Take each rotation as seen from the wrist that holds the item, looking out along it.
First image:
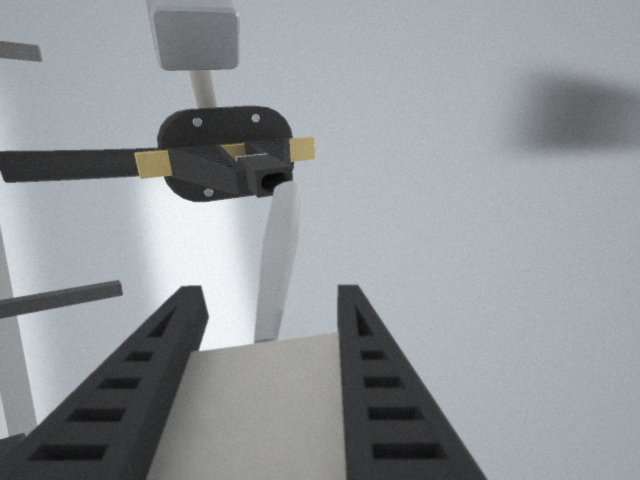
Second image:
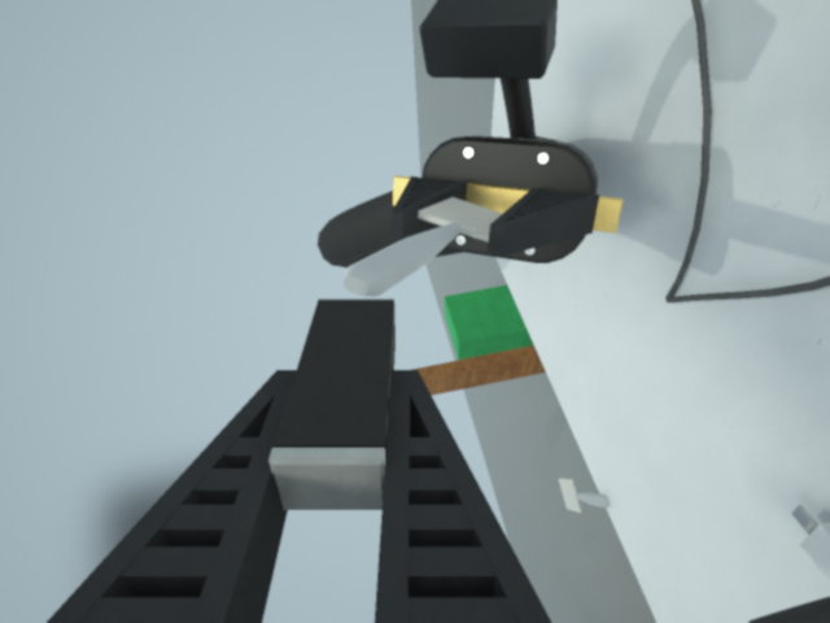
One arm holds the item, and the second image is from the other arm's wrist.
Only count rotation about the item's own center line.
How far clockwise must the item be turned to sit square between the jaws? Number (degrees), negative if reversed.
11
